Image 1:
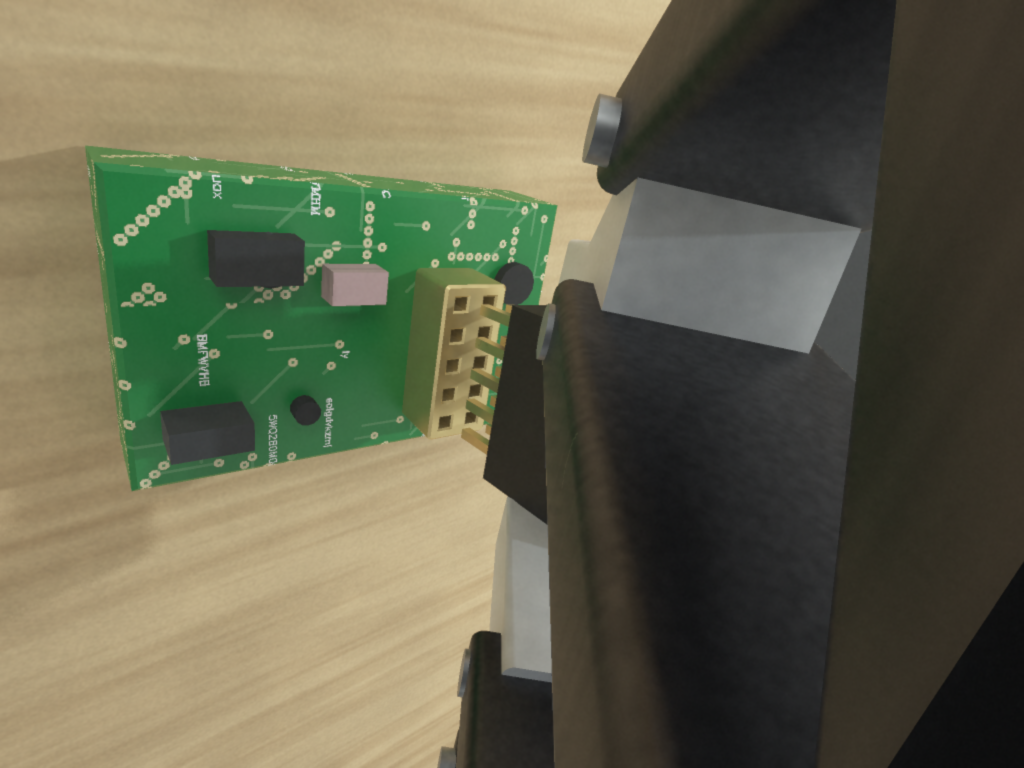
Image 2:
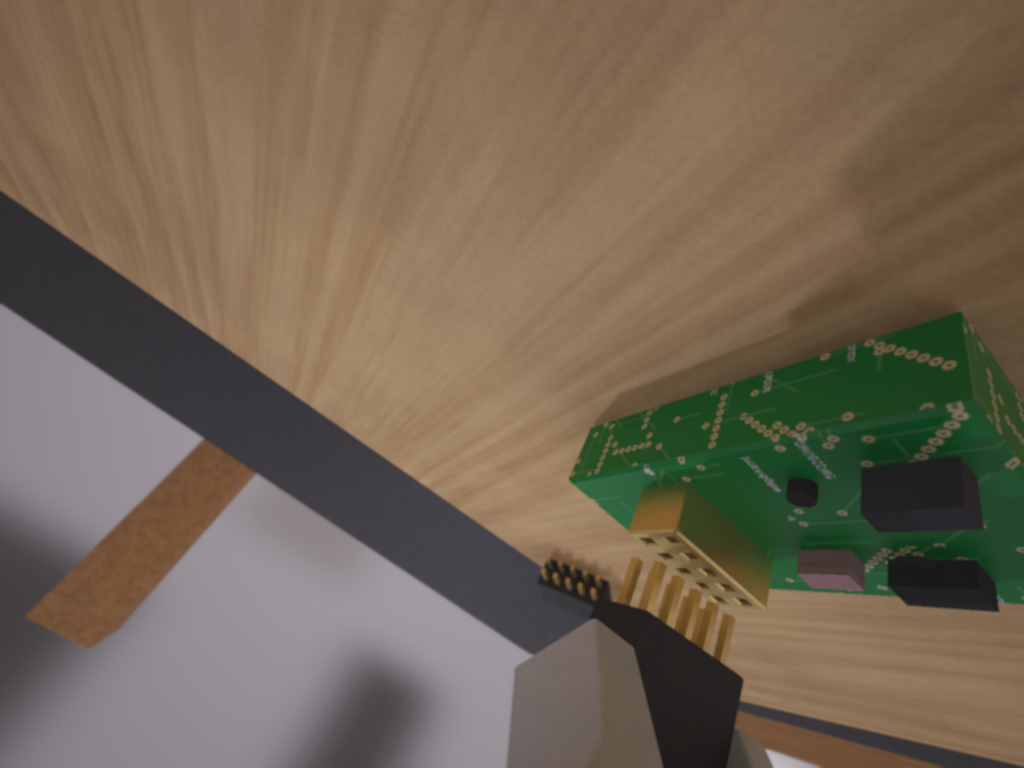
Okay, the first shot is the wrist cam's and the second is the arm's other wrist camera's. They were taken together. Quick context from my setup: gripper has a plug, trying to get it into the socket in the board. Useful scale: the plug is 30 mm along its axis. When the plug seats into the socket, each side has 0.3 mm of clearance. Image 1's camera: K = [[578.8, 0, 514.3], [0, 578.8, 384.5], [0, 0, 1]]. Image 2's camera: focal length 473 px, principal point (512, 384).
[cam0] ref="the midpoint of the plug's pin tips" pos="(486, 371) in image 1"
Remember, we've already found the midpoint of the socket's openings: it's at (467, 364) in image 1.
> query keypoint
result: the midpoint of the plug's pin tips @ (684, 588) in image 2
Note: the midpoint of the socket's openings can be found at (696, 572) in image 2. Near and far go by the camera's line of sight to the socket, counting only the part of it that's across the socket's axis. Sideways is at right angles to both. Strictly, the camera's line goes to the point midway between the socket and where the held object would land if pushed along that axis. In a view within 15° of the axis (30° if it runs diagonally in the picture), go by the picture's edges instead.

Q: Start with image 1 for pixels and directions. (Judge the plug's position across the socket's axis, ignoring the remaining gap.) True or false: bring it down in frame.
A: True

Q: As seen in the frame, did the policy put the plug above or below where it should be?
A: Above

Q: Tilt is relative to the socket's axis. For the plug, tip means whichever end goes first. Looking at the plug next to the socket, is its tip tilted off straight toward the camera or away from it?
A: Its tip is tilted off toward the camera.

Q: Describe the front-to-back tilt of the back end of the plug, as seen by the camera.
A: Leaning away from the camera

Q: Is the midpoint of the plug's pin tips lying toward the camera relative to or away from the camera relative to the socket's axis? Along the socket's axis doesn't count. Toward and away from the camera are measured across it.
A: away

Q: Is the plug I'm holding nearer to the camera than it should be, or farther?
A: It's farther than it should be.

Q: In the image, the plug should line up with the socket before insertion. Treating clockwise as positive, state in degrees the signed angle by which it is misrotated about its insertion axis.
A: +3°

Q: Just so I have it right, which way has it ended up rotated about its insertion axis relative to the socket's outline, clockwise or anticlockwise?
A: Clockwise

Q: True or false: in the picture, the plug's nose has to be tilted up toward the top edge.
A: True
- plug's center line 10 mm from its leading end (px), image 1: (529, 394)
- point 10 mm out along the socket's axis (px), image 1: (502, 391)
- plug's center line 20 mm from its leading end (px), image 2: (650, 709)
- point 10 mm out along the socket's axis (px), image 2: (683, 627)
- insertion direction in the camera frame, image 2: [0.43, -0.72, 0.55]
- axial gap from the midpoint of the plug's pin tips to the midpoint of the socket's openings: 3.1 mm
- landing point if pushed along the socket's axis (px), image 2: (688, 571)
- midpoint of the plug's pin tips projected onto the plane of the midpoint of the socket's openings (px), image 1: (476, 364)
